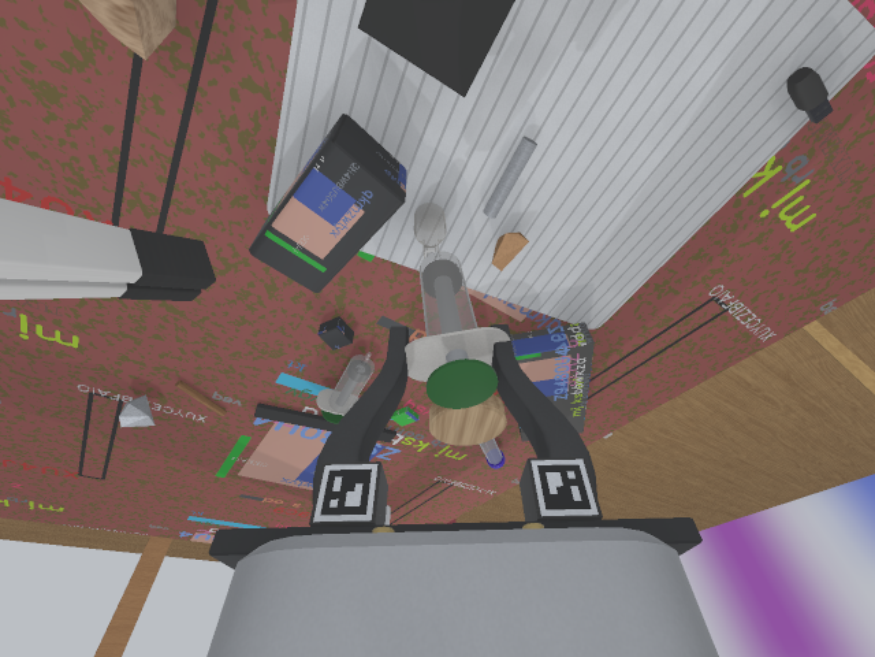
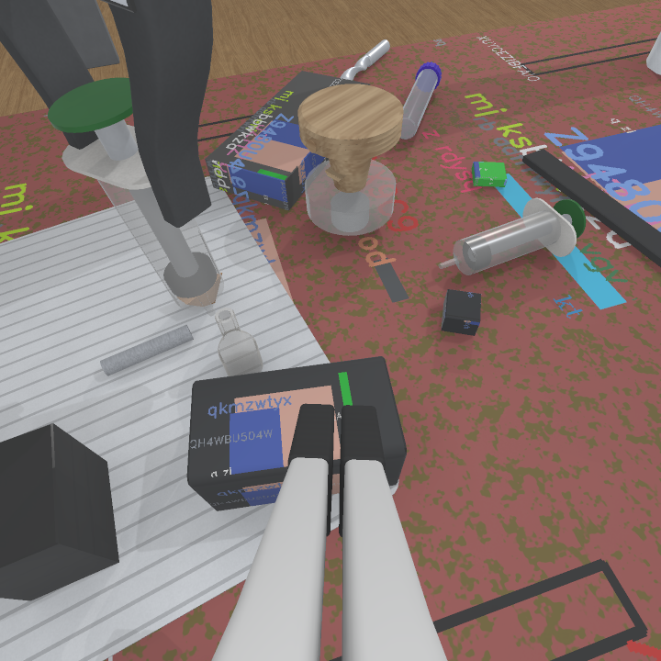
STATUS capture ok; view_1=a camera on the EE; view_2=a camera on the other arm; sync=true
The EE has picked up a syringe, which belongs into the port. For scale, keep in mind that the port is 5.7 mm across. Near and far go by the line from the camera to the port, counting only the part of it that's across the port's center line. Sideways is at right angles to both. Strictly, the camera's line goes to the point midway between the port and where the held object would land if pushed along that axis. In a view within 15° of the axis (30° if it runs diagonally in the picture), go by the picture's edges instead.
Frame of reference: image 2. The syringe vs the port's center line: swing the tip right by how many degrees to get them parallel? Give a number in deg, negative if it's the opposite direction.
-4
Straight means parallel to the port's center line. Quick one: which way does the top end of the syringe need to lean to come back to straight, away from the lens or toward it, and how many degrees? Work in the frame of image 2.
Toward the lens, 2°
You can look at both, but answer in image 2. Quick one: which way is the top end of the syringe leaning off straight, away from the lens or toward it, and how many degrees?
Away from the lens, 2°
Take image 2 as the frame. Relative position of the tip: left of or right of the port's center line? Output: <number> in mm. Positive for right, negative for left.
-5
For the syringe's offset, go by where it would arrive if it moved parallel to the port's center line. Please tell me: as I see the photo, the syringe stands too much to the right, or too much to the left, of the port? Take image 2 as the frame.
Too much to the left
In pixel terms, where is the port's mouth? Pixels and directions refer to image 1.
x=431, y=256
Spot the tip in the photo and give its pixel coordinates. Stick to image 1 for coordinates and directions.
x=437, y=253
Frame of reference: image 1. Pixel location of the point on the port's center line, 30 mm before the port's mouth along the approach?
x=433, y=289
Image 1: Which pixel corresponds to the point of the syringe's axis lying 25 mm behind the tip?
x=442, y=279
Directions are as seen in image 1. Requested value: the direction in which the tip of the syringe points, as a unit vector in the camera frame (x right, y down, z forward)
[-0.12, -0.66, 0.74]
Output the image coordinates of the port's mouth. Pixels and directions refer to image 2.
x=224, y=315
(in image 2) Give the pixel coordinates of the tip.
x=211, y=313
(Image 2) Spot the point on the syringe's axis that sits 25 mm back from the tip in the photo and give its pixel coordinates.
x=191, y=275
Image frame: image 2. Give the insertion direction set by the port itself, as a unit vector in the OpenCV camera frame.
[0.04, 0.57, 0.82]
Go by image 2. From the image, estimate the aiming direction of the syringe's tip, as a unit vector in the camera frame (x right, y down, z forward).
[0.11, 0.57, 0.81]
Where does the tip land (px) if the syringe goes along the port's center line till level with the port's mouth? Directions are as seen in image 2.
x=213, y=317
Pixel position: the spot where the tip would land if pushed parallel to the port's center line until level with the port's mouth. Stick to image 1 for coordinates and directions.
x=436, y=250
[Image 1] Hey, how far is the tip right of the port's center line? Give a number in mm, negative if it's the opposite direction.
3
